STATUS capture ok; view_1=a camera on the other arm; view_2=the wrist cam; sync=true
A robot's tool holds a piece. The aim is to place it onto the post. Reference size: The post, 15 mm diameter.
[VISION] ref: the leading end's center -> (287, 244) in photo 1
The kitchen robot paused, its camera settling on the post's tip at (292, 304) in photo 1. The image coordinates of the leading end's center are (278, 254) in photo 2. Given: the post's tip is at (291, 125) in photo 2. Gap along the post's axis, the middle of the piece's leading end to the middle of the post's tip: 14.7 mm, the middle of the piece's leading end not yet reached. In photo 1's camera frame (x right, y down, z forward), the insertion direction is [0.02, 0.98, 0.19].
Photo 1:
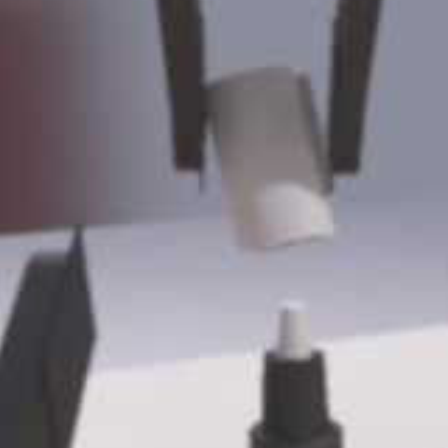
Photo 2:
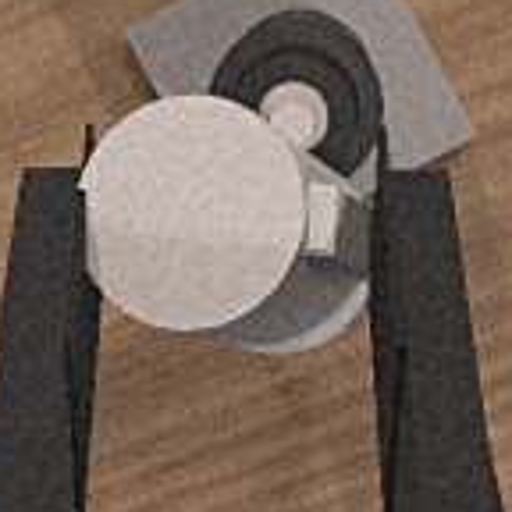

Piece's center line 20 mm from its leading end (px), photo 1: (263, 146)
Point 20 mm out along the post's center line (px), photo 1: (290, 209)
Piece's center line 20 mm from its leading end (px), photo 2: (228, 230)
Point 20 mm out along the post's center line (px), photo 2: (288, 141)
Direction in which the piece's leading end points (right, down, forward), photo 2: [0.24, 0.14, 0.96]
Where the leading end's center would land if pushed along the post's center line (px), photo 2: (281, 235)
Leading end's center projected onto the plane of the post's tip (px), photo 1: (289, 317)
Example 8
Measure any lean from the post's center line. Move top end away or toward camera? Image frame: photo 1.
toward
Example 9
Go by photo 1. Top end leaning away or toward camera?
away
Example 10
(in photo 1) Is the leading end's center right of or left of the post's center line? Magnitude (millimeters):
1 mm left
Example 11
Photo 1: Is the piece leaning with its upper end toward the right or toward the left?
Its upper end is leaning toward the left.
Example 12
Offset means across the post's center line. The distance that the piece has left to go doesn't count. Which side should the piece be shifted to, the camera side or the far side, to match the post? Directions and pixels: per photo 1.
The far side, 11 mm.
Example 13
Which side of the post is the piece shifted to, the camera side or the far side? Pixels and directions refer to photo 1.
The camera side, 11 mm.
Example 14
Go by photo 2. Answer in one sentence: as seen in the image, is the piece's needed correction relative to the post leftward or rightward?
Its needed correction is rightward.
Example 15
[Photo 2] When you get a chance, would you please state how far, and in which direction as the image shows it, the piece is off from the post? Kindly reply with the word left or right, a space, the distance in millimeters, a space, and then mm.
left 1 mm
